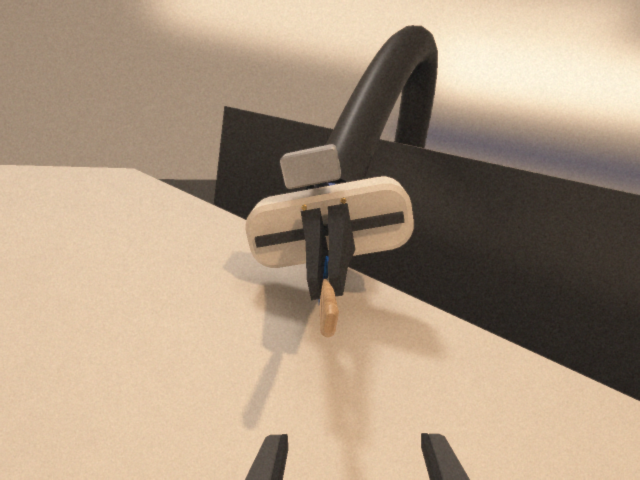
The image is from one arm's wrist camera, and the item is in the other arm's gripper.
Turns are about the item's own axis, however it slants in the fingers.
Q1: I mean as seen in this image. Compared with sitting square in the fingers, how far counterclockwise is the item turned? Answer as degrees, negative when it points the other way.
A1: -20
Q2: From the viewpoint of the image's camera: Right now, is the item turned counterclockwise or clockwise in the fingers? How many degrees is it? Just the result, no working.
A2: clockwise, 20°
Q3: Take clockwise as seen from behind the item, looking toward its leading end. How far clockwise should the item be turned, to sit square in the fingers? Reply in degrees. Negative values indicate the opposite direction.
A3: 20
